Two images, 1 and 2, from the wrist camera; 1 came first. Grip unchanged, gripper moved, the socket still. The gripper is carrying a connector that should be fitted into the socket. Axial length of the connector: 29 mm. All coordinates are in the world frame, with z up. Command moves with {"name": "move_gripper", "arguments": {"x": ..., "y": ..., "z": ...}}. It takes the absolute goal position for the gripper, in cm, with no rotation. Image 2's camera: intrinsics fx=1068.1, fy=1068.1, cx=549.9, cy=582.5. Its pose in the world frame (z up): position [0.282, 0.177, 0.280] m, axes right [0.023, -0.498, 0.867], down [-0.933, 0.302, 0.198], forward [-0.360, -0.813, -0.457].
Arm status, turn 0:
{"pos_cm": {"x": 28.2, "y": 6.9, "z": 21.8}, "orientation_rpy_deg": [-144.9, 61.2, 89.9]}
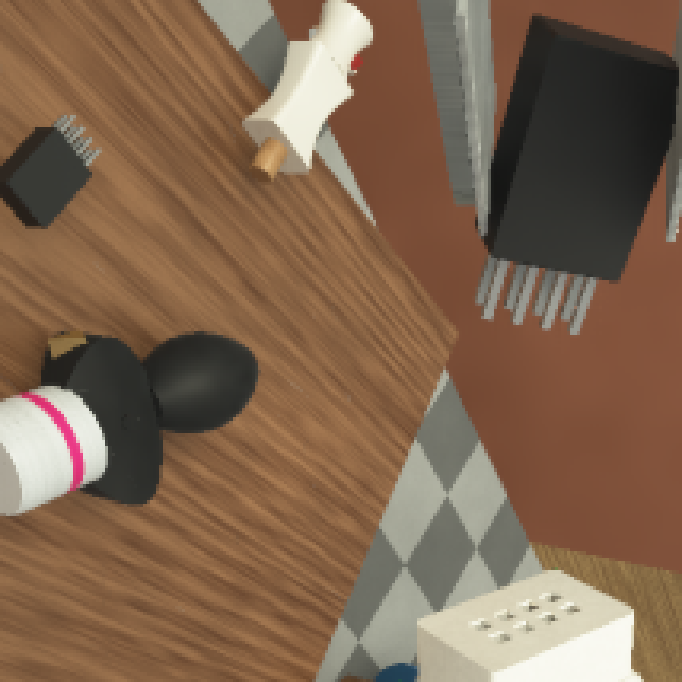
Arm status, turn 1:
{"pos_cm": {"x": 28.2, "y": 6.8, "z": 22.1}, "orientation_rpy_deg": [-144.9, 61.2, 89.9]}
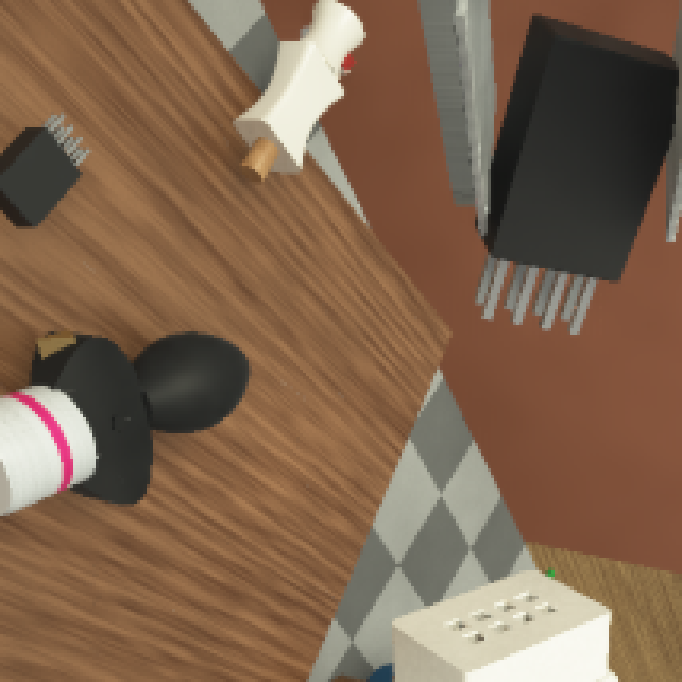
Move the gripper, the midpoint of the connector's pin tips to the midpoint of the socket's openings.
{"name": "move_gripper", "arguments": {"x": 25.0, "y": 7.9, "z": 22.5}}
